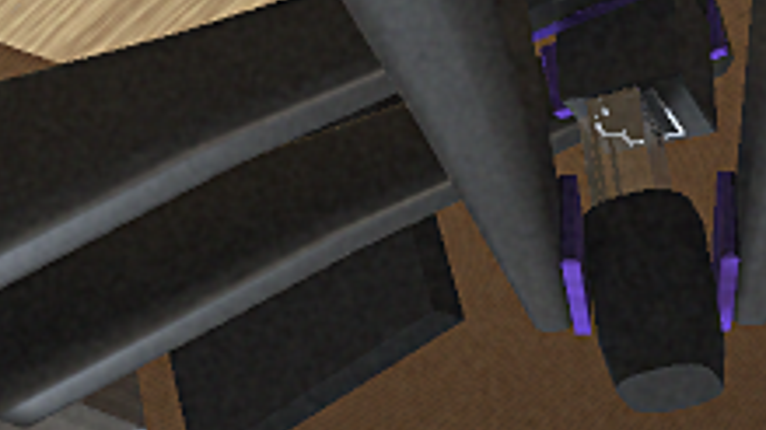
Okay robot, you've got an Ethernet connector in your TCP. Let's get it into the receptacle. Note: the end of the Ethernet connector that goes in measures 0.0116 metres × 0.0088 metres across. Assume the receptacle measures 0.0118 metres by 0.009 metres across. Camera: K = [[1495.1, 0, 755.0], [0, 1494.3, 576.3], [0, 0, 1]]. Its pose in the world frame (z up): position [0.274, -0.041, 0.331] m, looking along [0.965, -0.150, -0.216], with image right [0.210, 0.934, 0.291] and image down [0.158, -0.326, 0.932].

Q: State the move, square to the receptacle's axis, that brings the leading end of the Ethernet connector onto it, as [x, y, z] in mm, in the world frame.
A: [4.2, 1.0, 0.2]
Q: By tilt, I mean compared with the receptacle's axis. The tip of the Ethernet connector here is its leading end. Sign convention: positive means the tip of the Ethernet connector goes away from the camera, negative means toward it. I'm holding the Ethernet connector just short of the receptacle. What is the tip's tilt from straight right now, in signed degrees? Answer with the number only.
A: 4
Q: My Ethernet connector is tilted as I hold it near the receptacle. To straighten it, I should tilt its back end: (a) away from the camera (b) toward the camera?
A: a
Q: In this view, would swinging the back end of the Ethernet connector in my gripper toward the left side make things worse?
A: No
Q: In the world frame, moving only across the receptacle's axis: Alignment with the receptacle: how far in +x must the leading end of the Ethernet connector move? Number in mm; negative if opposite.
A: 4
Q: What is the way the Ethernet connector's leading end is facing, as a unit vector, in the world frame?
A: [0.05, 0.12, -0.99]
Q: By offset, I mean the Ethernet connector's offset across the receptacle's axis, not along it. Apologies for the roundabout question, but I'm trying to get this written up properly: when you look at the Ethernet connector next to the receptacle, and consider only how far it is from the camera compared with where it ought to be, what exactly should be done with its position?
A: Move it farther from the camera
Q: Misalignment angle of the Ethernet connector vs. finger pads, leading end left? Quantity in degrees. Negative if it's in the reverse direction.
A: 6
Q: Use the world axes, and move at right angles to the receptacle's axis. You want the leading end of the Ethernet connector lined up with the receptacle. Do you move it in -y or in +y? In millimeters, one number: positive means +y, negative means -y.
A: 1
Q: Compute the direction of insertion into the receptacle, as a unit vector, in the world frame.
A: [0.00, 0.22, -0.98]
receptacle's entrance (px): (641, 117)
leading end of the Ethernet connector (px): (625, 115)
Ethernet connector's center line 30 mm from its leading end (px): (661, 332)
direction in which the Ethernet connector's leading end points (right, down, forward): [-0.17, -0.96, 0.24]
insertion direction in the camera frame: [-0.08, -0.98, 0.18]
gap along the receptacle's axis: 2 mm
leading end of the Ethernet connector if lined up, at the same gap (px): (642, 129)
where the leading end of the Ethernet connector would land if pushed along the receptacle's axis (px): (624, 103)
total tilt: 6°
